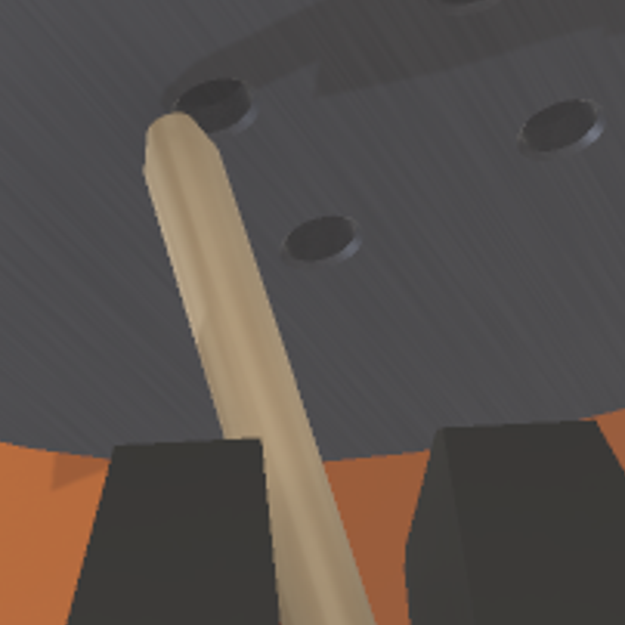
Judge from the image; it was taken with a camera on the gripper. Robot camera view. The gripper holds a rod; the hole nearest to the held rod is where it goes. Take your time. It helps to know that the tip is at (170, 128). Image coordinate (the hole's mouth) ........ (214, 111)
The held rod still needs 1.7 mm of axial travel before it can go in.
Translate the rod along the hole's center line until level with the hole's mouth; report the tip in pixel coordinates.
(164, 107)
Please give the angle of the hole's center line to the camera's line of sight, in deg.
49.4°
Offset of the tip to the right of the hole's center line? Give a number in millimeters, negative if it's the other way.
-2.6
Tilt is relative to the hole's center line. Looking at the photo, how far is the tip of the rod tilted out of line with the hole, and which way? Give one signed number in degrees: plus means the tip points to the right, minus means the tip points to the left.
-1.9°
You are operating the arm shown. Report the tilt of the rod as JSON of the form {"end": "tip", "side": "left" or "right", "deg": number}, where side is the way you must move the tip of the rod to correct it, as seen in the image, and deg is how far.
{"end": "tip", "side": "right", "deg": 1.9}
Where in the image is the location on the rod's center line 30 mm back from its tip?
(321, 601)
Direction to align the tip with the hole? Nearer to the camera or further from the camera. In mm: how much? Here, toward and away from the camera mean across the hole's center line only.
Further, 1.7 mm
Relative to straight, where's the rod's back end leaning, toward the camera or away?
It's leaning away from the camera.
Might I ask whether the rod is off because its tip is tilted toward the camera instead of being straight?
Yes
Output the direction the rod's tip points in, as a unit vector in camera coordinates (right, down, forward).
[-0.17, -0.84, 0.51]
